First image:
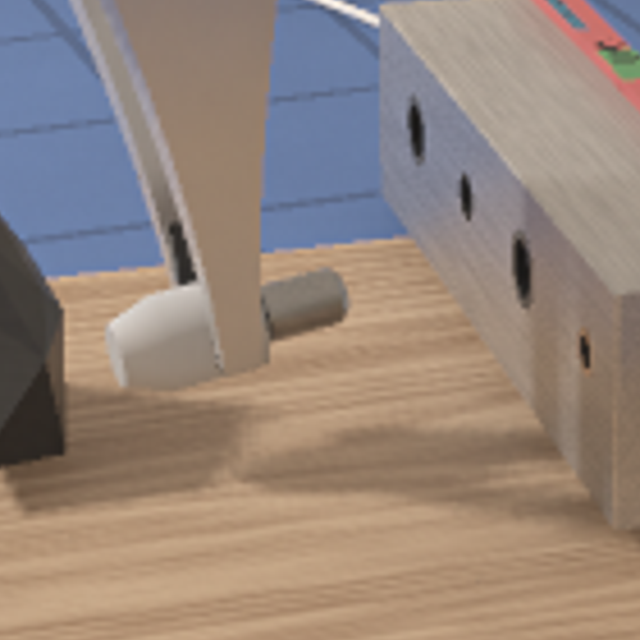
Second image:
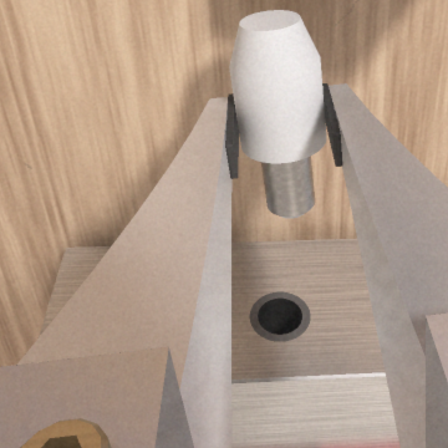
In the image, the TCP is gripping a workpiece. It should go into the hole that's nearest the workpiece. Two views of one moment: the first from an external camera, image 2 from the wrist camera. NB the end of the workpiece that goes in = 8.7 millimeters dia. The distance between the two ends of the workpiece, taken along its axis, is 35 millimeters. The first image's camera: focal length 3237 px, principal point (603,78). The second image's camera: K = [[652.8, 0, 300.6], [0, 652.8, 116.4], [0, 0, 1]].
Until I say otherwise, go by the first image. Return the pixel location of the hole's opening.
(522,269)
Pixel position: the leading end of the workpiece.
(342,293)
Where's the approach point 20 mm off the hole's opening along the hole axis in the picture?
(394,283)
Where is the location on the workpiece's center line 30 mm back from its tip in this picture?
(150,346)
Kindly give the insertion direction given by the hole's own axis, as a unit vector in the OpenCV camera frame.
[0.95, -0.09, 0.29]
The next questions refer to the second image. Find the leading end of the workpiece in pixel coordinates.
(291,208)
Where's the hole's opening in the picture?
(280,316)
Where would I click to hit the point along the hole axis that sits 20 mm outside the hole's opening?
(281,244)
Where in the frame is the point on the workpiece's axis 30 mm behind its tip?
(273,52)
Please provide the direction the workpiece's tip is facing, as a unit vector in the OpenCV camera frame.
[0.09, 0.88, 0.46]
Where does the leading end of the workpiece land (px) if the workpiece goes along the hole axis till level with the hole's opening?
(288,309)
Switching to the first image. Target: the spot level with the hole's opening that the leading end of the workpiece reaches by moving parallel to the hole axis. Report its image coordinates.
(519,274)
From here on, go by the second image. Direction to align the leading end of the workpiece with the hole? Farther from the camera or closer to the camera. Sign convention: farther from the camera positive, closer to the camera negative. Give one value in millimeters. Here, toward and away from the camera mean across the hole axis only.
-2
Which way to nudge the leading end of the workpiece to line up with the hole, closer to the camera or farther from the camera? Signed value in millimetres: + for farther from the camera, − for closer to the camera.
-2
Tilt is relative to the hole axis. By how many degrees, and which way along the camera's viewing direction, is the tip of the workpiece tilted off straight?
6.7° toward the camera
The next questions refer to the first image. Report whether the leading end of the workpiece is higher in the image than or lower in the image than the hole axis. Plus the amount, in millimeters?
lower, 1 mm
